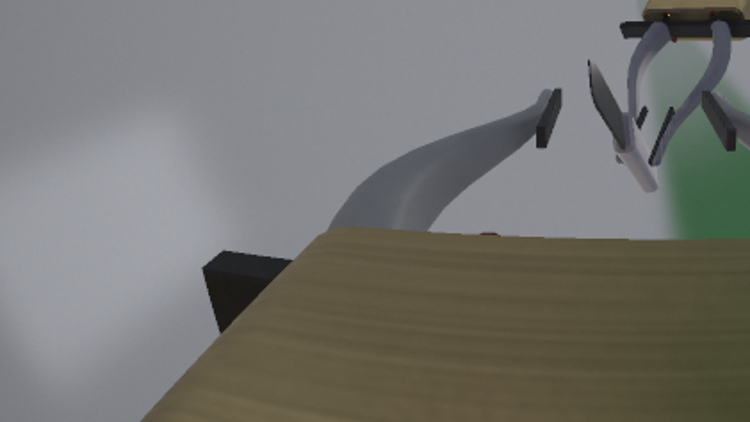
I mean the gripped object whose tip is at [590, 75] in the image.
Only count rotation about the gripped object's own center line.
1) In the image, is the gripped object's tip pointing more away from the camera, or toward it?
Toward
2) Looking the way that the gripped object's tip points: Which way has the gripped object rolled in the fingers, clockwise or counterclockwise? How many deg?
17 deg clockwise
